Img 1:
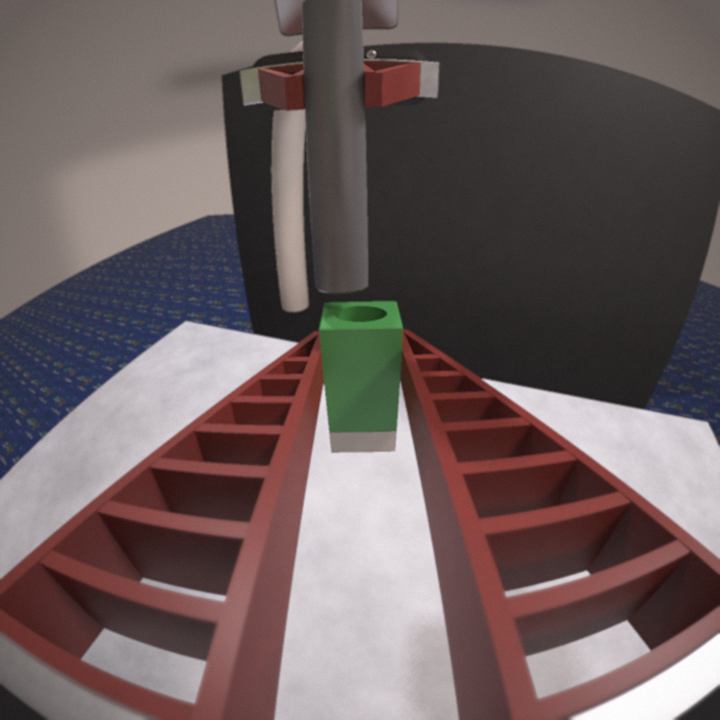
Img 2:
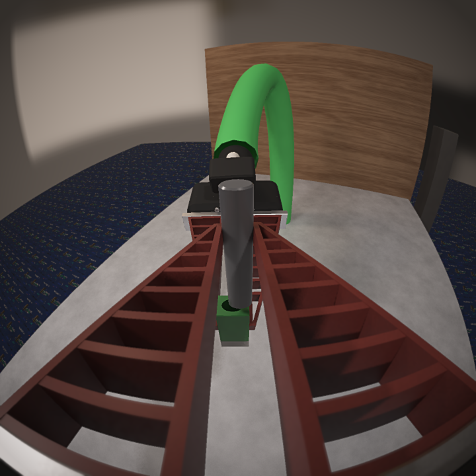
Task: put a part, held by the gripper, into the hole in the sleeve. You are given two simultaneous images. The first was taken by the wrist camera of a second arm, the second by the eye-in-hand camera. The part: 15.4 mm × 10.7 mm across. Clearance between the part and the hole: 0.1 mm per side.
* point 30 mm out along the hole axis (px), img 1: (358, 211)
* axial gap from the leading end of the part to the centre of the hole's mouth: 7.1 mm
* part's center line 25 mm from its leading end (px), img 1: (338, 202)

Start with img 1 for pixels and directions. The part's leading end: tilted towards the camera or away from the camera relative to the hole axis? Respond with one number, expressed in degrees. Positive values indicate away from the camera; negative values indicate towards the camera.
0

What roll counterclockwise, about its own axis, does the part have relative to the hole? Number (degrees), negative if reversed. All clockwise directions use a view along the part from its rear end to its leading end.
1
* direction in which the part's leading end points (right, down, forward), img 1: [0.03, 0.85, 0.53]
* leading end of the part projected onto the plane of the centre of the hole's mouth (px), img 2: (240, 308)
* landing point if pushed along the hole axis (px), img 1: (342, 309)
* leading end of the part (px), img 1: (341, 287)
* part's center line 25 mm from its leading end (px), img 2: (239, 277)
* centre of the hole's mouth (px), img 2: (232, 305)
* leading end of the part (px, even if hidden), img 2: (240, 302)
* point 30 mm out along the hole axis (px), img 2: (230, 276)

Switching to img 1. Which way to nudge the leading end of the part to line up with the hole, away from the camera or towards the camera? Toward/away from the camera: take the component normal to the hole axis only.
towards

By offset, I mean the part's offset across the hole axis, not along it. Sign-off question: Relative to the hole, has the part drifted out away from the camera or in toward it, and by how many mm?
Out away from the camera, 3.2 mm

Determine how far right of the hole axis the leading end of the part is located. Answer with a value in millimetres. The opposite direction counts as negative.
-5.2

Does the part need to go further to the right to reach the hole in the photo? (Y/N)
Y
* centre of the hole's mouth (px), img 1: (360, 313)
